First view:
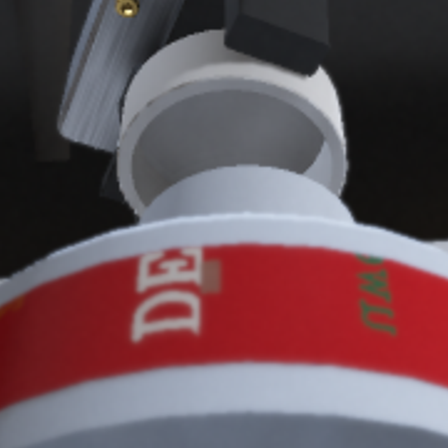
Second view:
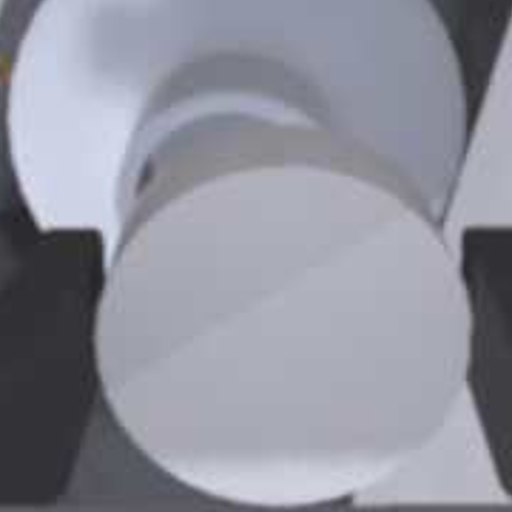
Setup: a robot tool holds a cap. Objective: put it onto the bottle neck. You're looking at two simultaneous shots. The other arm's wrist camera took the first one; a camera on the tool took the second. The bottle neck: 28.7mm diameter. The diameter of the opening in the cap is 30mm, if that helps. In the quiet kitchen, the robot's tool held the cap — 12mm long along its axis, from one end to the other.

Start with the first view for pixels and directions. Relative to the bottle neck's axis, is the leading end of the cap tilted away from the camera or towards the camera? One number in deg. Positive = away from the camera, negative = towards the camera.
-1
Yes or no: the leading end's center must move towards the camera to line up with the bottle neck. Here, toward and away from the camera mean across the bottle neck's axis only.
Yes
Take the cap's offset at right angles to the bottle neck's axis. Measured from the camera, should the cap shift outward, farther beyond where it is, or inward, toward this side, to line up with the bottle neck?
Inward
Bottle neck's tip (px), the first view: (246, 247)
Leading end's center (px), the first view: (231, 172)
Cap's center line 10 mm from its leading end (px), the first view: (231, 131)
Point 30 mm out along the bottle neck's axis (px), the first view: (245, 106)
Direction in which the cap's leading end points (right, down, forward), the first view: [0.02, 0.66, -0.75]
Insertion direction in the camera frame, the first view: [0.01, 0.67, -0.74]
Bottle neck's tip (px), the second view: (231, 205)
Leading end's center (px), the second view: (280, 283)
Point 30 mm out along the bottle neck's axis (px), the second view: (222, 326)
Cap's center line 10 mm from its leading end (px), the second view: (284, 331)
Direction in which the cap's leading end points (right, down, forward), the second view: [-0.03, -0.26, 0.96]
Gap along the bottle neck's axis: 20.7 mm
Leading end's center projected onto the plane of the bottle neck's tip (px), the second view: (278, 206)
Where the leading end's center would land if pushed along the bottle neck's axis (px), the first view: (231, 275)
